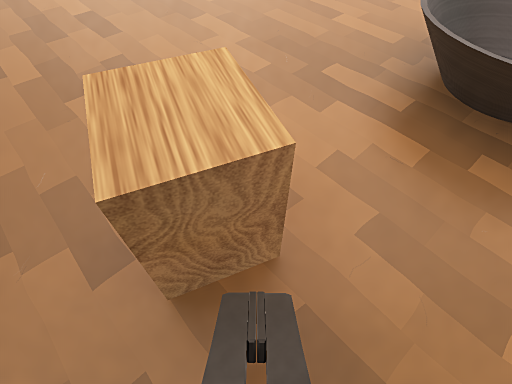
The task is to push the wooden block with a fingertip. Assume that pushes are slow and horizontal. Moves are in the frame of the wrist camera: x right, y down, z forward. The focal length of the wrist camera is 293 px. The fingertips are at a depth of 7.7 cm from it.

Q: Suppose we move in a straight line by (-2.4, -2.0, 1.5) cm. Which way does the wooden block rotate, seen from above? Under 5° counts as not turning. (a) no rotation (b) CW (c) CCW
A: b

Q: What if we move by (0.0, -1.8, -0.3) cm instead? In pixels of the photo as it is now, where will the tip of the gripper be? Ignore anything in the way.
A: (256, 234)
